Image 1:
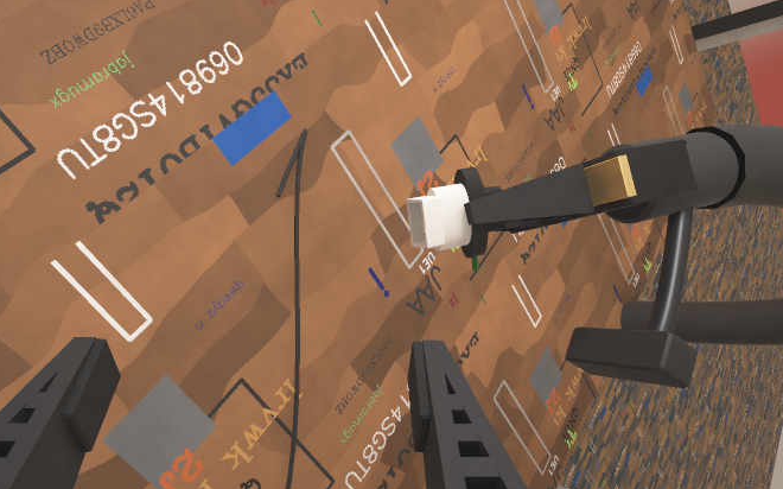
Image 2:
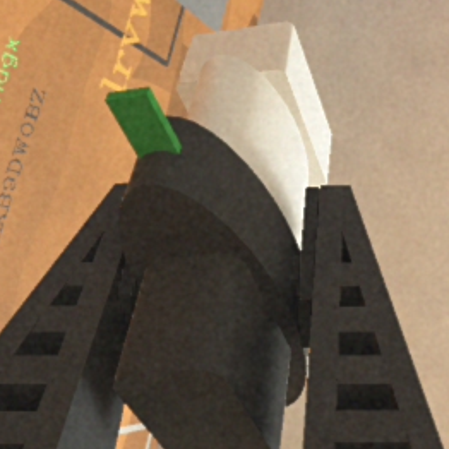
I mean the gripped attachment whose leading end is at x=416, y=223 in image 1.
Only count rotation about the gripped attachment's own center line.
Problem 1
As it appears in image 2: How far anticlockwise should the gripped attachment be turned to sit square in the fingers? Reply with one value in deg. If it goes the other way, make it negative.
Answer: -13

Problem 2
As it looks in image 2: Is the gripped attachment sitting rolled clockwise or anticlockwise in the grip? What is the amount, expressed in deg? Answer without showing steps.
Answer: 13° anticlockwise

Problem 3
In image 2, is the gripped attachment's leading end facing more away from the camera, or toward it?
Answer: Away
